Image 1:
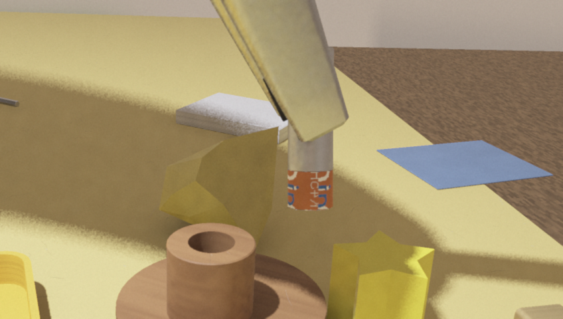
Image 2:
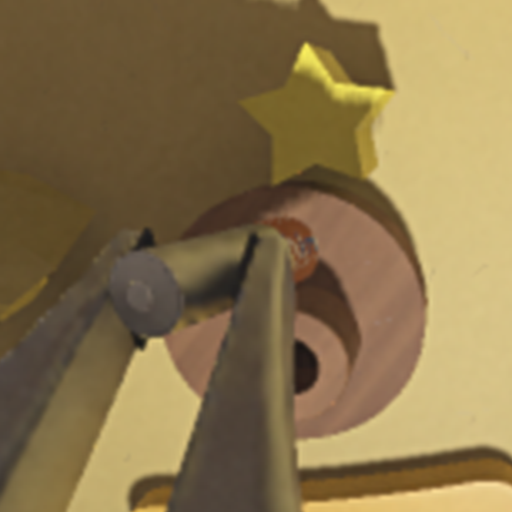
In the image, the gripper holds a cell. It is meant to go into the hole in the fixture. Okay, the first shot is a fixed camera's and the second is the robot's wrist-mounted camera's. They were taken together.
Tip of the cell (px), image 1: [310, 207]
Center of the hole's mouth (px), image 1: [211, 241]
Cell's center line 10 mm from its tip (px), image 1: [310, 175]
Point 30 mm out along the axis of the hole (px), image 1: [213, 152]
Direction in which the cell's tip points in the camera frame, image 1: [0.00, 1.00, 0.09]
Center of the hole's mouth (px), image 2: [287, 366]
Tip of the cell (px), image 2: [287, 249]
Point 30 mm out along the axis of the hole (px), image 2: [256, 413]
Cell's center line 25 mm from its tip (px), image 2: [225, 270]
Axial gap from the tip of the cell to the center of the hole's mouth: 12 mm
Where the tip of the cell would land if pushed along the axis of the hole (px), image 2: [298, 239]
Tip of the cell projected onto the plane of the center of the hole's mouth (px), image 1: [307, 240]

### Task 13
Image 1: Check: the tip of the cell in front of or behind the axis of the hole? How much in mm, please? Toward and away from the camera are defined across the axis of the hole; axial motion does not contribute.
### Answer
Behind, 4 mm

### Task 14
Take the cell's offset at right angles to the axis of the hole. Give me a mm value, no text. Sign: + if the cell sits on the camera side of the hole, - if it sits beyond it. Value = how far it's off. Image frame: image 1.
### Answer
-4

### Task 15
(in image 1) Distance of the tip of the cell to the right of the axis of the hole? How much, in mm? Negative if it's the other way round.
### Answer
31

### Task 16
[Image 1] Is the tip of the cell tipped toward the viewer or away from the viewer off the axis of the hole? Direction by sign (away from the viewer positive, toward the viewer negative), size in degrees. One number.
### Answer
-14.9
